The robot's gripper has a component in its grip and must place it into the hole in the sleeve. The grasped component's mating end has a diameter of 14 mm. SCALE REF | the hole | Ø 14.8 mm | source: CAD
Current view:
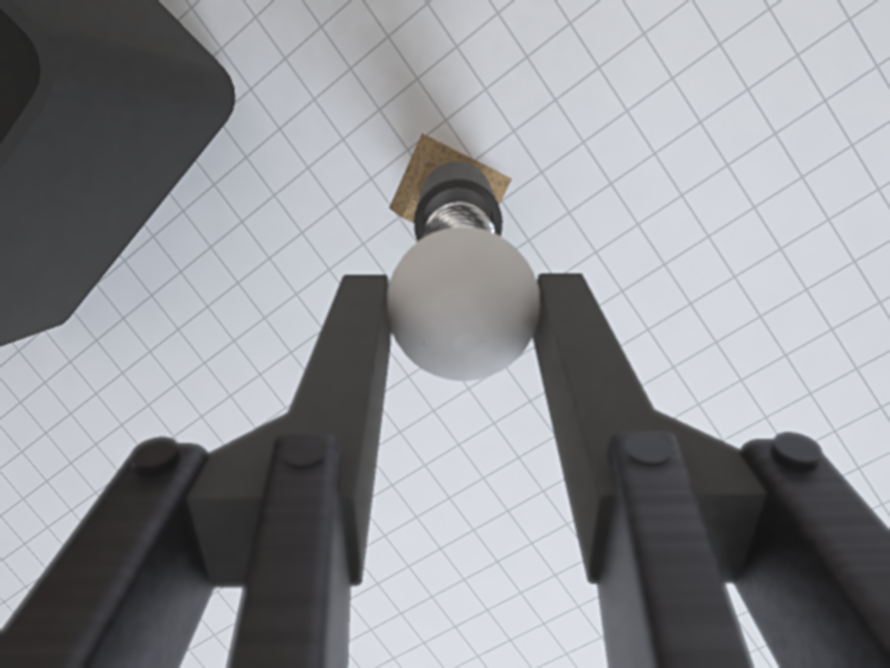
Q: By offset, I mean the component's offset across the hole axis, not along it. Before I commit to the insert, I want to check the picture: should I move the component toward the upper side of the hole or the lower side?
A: Move it toward the upper side in the picture.
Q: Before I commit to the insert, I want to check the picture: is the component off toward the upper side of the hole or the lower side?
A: It's off toward the lower side in the picture.
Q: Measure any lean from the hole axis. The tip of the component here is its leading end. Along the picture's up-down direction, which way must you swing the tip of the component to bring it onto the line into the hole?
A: Downward
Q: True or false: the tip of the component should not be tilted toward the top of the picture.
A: True
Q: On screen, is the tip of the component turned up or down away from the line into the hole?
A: up
